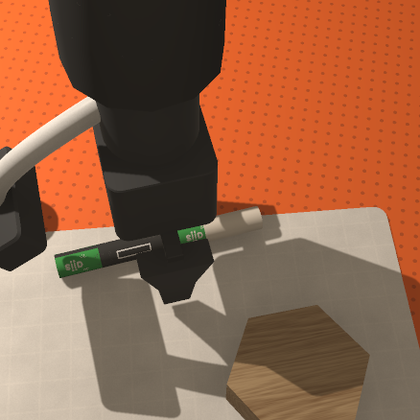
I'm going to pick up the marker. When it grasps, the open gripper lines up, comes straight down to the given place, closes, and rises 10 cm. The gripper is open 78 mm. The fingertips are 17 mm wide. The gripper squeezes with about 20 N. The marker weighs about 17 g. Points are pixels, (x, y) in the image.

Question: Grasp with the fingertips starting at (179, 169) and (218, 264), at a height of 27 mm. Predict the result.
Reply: The fingers miss it, and close on air.
